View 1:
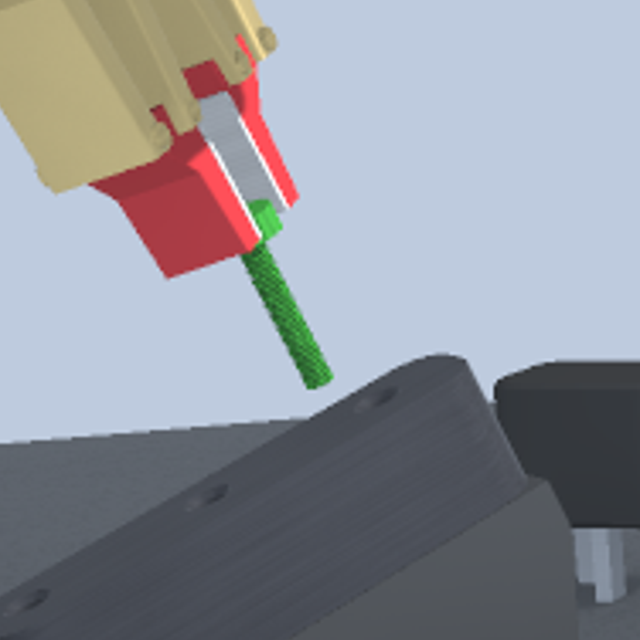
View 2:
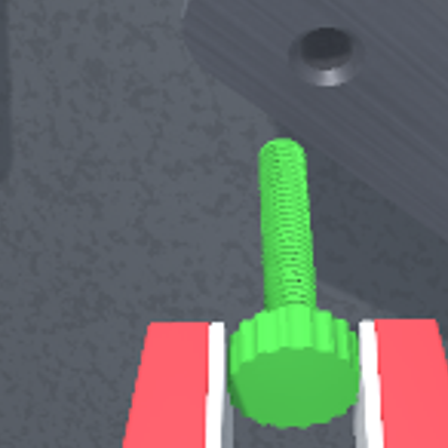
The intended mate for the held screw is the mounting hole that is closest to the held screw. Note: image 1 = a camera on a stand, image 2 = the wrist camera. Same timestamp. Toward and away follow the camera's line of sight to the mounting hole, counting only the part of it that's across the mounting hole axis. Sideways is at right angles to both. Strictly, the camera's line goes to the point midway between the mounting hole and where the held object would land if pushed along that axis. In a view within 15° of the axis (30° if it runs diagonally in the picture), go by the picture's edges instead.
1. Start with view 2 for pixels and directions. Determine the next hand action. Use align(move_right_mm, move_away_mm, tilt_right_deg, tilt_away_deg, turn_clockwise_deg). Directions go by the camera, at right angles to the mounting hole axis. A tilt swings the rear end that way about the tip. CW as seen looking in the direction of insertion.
align(6.2, -12.0, -1, 1, 0)
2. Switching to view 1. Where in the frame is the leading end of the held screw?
(320, 382)
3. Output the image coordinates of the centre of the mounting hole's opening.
(376, 399)
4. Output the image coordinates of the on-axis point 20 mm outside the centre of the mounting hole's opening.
(329, 309)
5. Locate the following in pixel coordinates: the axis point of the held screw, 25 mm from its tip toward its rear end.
(263, 270)
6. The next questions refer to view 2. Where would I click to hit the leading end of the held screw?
(282, 155)
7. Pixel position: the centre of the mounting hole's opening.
(326, 56)
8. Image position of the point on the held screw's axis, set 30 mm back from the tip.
(292, 338)
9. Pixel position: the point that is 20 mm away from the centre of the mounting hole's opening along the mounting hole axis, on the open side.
(335, 167)
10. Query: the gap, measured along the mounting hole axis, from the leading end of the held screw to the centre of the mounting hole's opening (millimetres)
5 mm
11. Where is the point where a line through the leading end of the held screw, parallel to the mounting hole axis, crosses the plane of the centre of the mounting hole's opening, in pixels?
(281, 130)
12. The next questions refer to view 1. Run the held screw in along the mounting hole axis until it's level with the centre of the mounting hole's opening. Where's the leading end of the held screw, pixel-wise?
(331, 403)
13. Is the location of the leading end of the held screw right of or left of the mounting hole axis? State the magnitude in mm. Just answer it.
left, 8 mm
